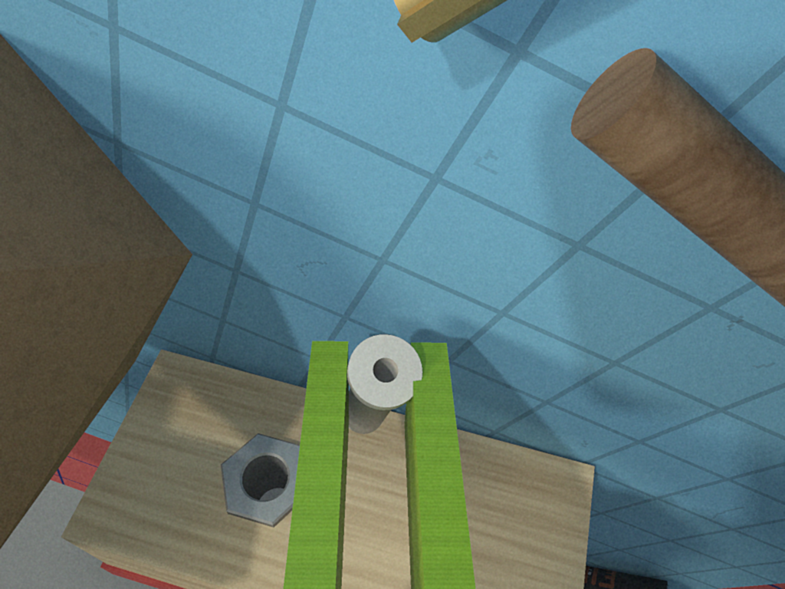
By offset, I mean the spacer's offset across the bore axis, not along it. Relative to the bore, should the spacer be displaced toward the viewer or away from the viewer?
Toward the viewer
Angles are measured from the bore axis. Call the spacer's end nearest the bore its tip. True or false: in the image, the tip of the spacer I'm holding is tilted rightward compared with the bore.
False
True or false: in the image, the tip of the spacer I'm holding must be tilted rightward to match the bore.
True
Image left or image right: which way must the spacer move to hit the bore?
Image left
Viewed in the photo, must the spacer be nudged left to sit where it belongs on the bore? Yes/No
Yes
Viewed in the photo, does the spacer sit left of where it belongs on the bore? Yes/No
No
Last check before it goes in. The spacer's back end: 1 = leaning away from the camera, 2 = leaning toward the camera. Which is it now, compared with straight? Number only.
2
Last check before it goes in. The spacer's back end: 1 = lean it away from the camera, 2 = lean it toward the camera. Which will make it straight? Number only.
1
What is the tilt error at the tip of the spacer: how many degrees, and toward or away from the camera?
12° away from the camera
